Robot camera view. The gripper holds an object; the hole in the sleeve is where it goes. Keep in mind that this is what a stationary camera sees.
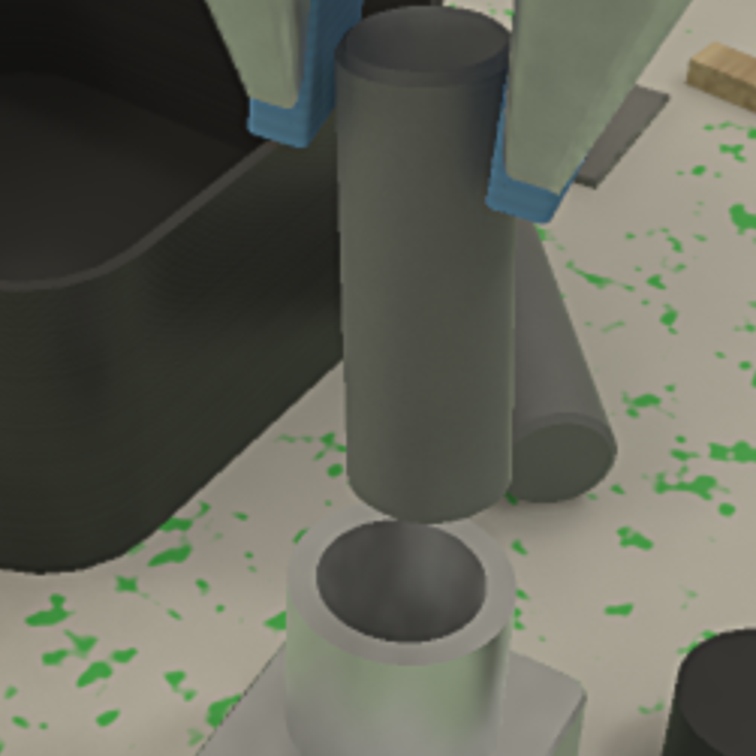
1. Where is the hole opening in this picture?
(401, 579)

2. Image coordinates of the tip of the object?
(428, 480)

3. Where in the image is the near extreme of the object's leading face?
(425, 523)

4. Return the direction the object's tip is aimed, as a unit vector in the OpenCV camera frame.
[0.09, 0.86, 0.51]

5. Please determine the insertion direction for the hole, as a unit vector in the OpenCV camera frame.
[0.05, 0.78, 0.62]

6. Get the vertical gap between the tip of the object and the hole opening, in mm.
26.0

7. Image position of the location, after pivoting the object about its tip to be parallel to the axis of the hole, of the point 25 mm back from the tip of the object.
(439, 344)

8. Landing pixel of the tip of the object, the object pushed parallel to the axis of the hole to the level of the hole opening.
(418, 608)

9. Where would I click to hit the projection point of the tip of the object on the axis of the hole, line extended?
(410, 452)

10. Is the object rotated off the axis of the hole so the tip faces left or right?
Right

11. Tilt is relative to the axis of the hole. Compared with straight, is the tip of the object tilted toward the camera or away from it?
The tip is tilted 7° toward the camera.

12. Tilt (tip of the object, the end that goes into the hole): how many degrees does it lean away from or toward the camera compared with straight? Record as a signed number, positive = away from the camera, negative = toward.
-7°

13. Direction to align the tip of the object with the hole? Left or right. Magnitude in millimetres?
2.9 mm left

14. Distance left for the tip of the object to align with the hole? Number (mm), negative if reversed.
+2.9

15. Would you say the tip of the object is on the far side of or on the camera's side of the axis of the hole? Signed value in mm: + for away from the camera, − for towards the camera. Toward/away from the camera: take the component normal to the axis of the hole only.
-5.5

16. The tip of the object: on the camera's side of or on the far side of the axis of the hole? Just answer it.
Camera's side
